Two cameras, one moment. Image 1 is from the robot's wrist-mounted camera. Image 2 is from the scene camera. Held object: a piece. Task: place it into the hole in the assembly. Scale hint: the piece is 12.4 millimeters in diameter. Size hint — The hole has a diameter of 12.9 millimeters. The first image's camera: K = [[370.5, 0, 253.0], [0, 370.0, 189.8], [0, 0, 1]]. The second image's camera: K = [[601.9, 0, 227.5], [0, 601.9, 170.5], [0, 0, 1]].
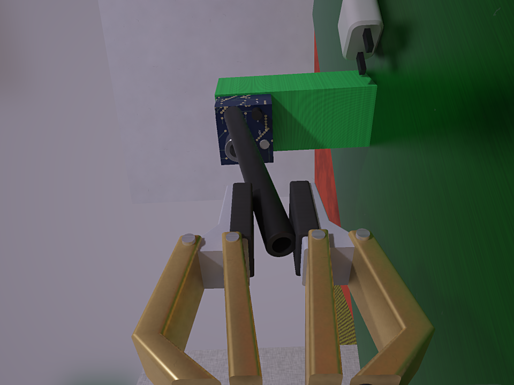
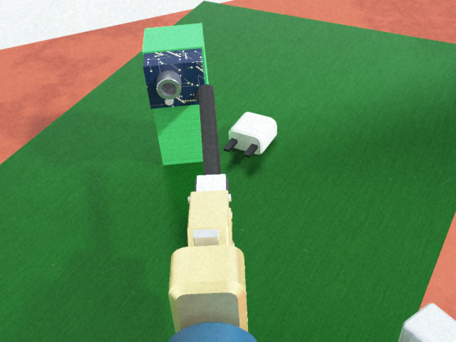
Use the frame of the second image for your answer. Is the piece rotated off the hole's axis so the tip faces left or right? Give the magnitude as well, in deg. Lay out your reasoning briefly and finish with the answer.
Tip at (206, 89)
50 mm back along its center line: (209, 135)
If it were straight, that would be at (207, 126)
The difference has a component of 2.0 px right
At about 1.35 px/mm, that's 2.0 / 1.35 = 1.5 mm
Its back end leans asin(1.5 / 50) = 2° that way, so its tip points left
Answer: left, 2°
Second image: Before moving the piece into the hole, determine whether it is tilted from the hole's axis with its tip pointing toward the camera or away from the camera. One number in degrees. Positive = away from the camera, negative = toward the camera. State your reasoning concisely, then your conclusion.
Tip at (206, 89)
50 mm back along its center line: (209, 135)
If it were straight, that would be at (207, 126)
The difference has a component of 9.7 px away from the camera
At about 1.09 px/mm, that's 9.7 / 1.09 = 8.9 mm
Its back end leans asin(8.9 / 50) = 10° that way, so its tip points toward the camera
Answer: -10
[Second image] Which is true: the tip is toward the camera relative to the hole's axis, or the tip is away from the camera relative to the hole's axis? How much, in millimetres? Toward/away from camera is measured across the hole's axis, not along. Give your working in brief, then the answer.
The second image: tip at (206, 89), hole at (168, 89)
The first image: tip at (233, 115), hole at (238, 150)
Let g be the gap along the axis, d the offset away from the second image's camera, and s the offset to the right in the second image
s ≈ 29.9 mm
In the second image it looks -1.1 mm out along the axis: 0.53 g + 0.84 d - 0.05 s = -1.1
In the first image it looks -5.1 mm across the axis (right is positive): 1.0 d - 0.03 s = -5.1
Solving: g = 7.4 mm, d = -4.2 mm
Answer: toward, 4.2 mm
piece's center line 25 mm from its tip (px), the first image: (238, 129)
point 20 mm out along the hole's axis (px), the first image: (237, 163)
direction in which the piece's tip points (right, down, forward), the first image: [-0.18, -0.53, 0.83]
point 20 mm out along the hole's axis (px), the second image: (168, 103)
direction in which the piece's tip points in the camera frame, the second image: [-0.08, -0.77, 0.64]
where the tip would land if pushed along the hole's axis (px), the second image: (205, 85)
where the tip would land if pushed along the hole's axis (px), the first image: (233, 111)
